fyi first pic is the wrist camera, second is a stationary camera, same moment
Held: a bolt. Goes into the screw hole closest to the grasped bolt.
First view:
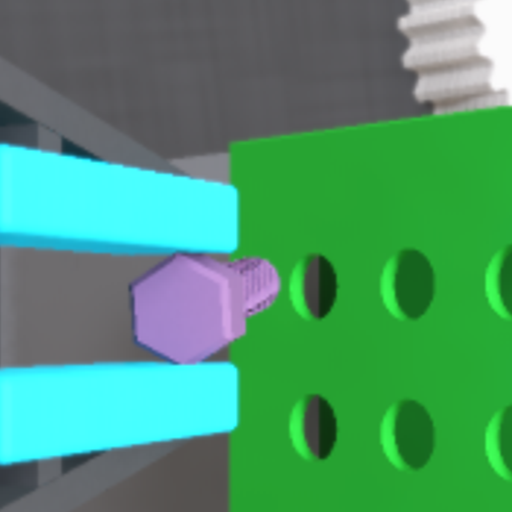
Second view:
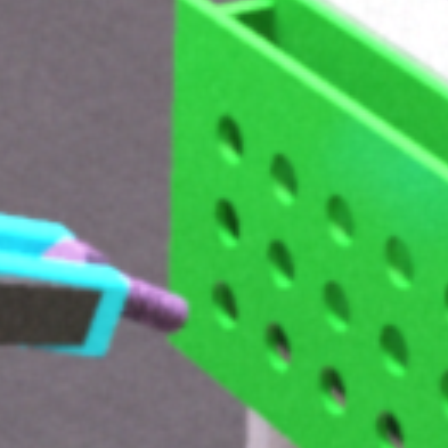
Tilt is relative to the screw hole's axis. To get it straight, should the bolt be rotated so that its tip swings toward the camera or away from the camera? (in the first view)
Toward the camera
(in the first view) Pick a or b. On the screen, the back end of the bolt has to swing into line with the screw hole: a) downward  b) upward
b
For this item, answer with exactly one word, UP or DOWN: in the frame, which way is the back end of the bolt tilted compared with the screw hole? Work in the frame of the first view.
DOWN
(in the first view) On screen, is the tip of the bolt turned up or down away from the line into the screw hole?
up
